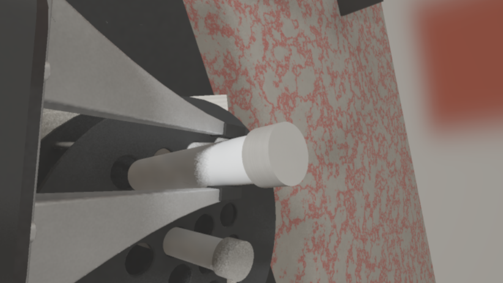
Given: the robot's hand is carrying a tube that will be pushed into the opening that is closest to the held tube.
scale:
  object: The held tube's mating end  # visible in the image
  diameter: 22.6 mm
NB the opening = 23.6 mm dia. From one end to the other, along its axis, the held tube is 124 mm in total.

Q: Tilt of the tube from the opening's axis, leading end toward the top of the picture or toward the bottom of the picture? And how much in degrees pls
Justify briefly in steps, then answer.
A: Leading end at [143, 175]
50 mm back along its center line: [186, 169]
If it were straight, that would be at [194, 182]
The difference has a component of 11.7 px toward the top of the picture
At about 1.74 px/mm, that's 11.7 / 1.74 = 6.7 mm
Its rear end leans asin(6.7 / 50) = 8° that way, so its leading end points toward the bottom of the picture
So: Down, 8°
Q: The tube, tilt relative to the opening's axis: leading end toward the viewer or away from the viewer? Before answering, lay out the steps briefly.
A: Leading end at [143, 175]
50 mm back along its center line: [186, 169]
If it were straight, that would be at [194, 182]
The difference has a component of 8.7 px toward the viewer
At about 1.32 px/mm, that's 8.7 / 1.32 = 6.6 mm
Its rear end leans asin(6.6 / 50) = 8° that way, so its leading end points away from the viewer
So: Away
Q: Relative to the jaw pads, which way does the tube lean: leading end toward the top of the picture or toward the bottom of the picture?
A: Down
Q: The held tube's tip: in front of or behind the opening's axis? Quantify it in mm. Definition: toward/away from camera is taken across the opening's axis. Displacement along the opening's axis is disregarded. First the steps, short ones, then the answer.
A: Leading end at [143, 175], opening at [127, 173]
Gap along the axis ≈ 16.3 mm
Pushed straight in, it lands at [129, 174]
Its miss has a component of 2.4 px away from the viewer
Scale that way ≈ 1.3 px/mm
Offset = 2.4 / 1.3 = 1.8 mm
So: Behind, 1.8 mm
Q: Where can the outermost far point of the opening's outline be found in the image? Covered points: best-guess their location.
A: [142, 174]
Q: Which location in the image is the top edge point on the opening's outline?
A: [130, 156]
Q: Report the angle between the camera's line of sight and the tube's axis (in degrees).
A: 28°
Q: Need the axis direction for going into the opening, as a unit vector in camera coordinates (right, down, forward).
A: [-0.81, -0.03, 0.59]
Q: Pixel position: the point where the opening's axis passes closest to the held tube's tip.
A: [141, 174]
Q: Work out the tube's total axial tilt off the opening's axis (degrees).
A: 11°
